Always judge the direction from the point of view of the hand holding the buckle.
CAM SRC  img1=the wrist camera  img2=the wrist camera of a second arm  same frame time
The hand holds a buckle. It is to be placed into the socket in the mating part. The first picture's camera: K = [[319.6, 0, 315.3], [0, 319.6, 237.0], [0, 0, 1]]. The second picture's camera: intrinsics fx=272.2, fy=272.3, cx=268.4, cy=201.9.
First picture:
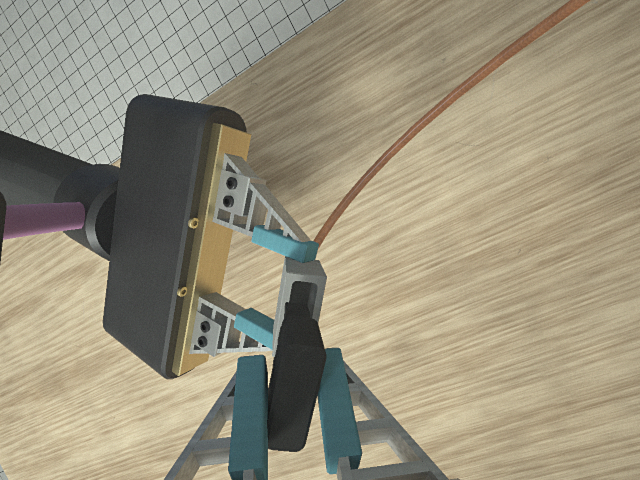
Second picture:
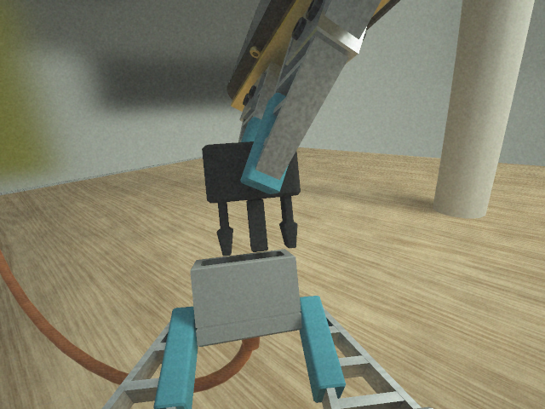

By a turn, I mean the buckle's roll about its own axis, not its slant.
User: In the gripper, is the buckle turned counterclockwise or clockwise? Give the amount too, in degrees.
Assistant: clockwise, 15°
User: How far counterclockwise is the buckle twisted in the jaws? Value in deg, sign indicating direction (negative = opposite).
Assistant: -15
